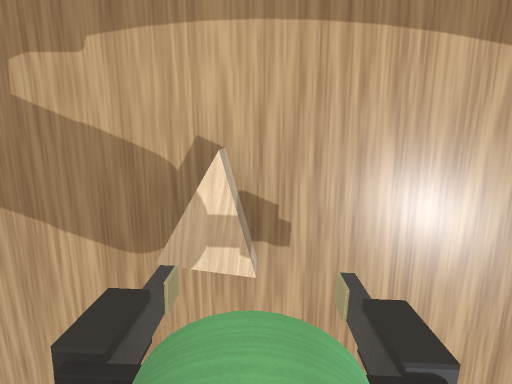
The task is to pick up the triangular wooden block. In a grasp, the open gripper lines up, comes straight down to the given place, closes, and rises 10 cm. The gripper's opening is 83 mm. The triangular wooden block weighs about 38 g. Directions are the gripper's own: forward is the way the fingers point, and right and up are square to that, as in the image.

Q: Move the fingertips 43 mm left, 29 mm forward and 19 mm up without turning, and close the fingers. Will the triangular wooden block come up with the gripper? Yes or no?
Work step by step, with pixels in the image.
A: Open fingertips: [121, 225] and [255, 231]
Their height above the table: 19 mm
Way in: clear.
The fingers overlap it by 9 mm from their tips.
Width at the pads: 49 mm
Once gripped, the pads press on it about 25° from head-on.
Weight: about 38 g
Center of mass: [213, 225], 2 mm horizontally from the middle of where it's gripped
The pads can hold that.
Answer: Yes

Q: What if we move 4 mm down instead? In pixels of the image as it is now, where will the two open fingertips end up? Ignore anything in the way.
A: [178, 287] and [334, 294]

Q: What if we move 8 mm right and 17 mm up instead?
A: [193, 250] and [353, 256]
